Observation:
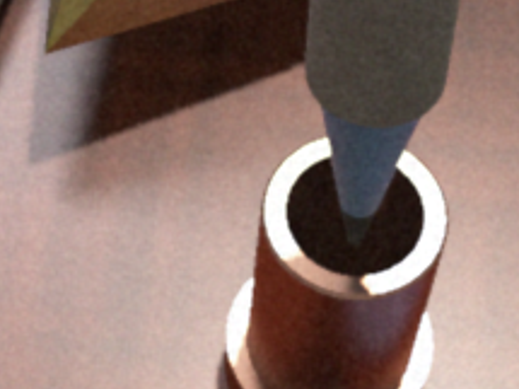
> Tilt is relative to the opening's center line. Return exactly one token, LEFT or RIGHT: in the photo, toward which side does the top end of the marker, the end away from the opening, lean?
LEFT

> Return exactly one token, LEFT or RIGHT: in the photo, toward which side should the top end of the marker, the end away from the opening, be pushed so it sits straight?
RIGHT

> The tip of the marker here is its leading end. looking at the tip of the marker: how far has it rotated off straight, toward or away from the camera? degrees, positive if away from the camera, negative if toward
-7°

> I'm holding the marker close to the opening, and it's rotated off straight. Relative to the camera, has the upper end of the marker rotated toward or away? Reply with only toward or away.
away

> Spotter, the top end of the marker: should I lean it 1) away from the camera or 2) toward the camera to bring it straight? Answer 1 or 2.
2

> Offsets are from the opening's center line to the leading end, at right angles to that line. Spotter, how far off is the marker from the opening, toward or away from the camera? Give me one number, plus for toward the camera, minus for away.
+3.6 mm

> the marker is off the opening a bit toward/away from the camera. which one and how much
toward, 3.6 mm

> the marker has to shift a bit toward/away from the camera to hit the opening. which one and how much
away, 3.6 mm
